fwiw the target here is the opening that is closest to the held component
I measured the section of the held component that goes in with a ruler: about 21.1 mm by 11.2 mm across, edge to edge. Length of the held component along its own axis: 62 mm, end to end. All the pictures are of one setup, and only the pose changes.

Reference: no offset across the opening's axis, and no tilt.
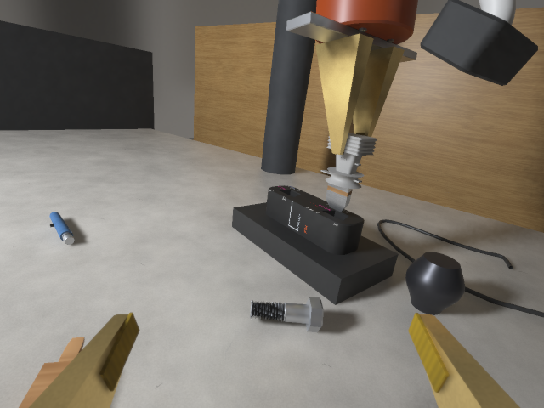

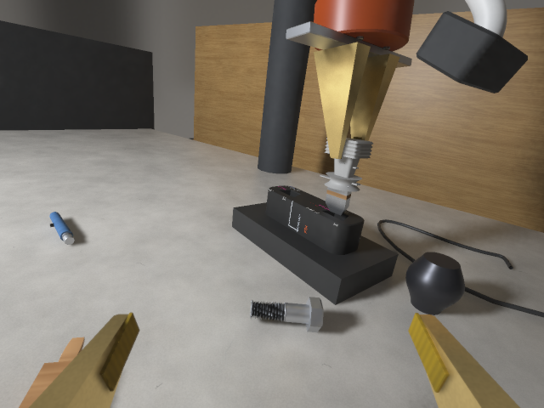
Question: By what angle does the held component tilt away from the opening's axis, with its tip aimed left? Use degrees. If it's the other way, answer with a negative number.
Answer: -2
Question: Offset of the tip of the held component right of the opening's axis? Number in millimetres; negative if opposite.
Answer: +0.5
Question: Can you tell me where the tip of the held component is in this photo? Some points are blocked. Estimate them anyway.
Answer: [337, 212]
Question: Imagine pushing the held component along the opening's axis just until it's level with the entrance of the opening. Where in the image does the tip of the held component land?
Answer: [337, 213]

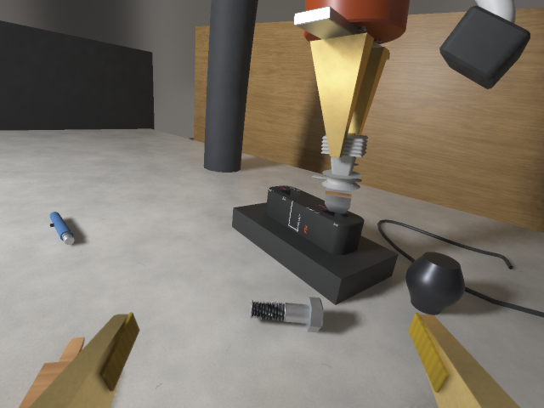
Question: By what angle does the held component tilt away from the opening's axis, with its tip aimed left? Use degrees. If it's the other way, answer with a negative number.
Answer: -5
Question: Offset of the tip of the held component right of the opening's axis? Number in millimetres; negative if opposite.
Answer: +0.5
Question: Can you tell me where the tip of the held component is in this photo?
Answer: [337, 211]
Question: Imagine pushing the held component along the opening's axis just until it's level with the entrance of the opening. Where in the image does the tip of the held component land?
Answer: [337, 215]

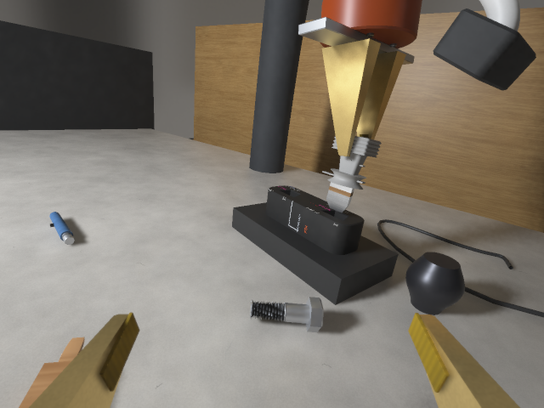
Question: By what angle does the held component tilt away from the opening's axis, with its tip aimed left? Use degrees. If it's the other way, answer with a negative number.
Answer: +4
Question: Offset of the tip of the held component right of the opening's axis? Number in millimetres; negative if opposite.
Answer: +0.3
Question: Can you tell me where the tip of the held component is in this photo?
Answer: [337, 210]
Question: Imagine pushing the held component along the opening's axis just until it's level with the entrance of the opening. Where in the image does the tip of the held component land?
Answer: [337, 213]

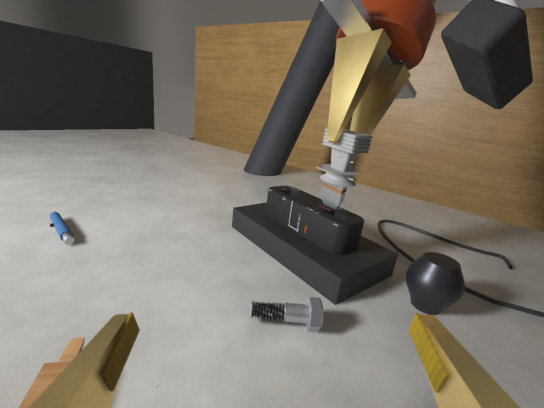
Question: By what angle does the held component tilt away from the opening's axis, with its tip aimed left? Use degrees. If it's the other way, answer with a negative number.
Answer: +1
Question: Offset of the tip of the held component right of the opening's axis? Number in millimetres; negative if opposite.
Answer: -5.2
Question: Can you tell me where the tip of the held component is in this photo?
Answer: [331, 206]
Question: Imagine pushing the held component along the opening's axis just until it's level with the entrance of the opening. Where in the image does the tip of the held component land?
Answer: [330, 213]

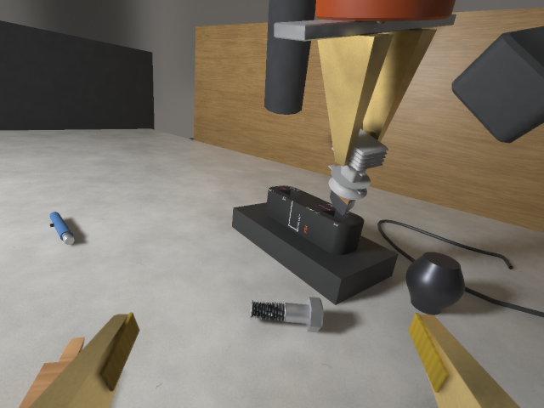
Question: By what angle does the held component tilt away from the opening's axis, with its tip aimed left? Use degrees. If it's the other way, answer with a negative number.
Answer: +3
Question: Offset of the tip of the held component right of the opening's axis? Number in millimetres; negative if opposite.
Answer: +2.7
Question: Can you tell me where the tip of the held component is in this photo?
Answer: [341, 210]
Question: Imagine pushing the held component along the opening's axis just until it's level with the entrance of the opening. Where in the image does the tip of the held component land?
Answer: [338, 220]

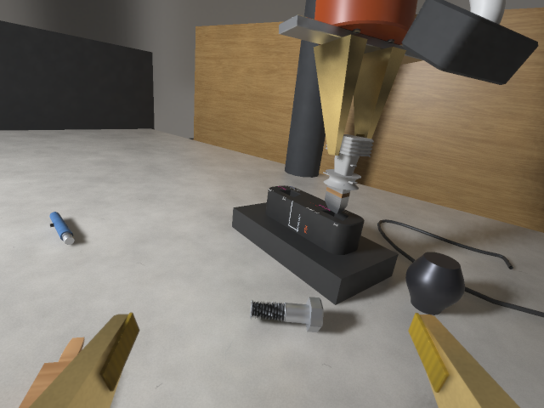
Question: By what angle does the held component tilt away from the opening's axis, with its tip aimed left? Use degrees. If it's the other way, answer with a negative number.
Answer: 0
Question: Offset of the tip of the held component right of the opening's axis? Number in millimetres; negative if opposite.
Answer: -1.3
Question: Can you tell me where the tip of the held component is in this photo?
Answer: [335, 211]
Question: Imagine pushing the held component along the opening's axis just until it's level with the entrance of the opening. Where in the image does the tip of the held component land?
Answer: [334, 215]

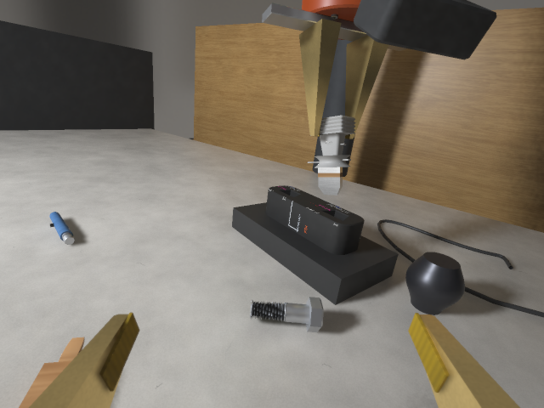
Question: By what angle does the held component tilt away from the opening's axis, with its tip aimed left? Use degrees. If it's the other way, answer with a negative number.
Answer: -11
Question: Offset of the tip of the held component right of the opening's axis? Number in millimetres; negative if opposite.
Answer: -6.7
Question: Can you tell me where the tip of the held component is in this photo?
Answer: [332, 194]
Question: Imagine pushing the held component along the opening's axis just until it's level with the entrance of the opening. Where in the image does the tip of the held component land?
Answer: [329, 211]
